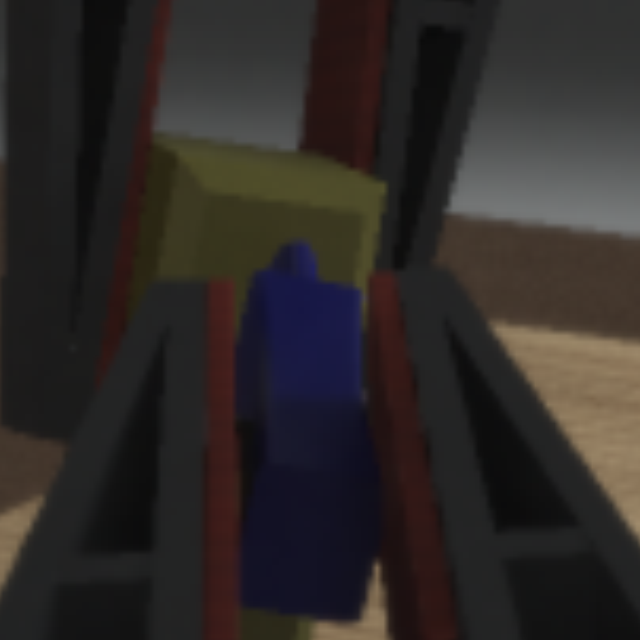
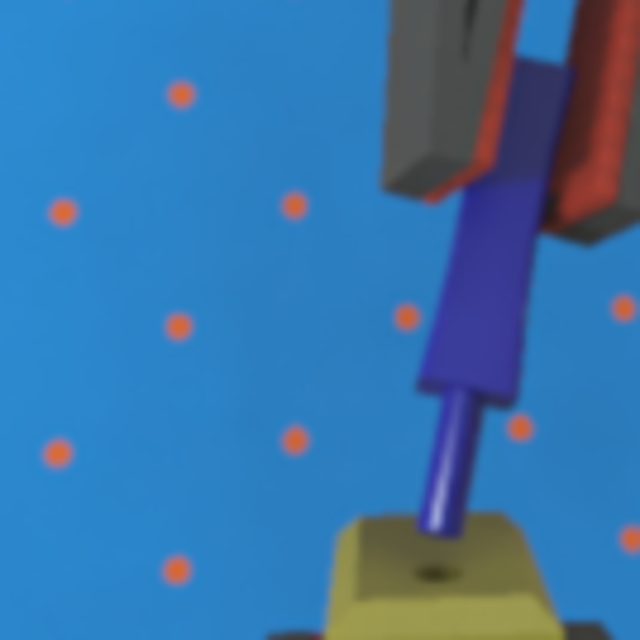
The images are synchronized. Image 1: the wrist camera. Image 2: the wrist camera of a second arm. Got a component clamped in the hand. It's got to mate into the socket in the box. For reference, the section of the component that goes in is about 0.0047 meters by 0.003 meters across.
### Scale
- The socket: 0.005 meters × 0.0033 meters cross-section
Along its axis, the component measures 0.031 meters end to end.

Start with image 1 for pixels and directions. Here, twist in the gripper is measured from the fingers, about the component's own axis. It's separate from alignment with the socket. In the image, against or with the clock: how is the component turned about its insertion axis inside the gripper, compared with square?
with the clock
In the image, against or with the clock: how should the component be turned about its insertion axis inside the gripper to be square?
against the clock
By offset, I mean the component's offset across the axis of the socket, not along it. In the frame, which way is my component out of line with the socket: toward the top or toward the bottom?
top
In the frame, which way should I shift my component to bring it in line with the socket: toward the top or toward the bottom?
bottom
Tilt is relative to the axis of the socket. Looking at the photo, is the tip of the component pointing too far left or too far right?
It's pointing too far right.
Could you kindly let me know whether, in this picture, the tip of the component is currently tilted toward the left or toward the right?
The tip is tilted toward the right.
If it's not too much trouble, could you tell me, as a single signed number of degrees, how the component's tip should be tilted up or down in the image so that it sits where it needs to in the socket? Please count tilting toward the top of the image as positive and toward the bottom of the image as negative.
-13°
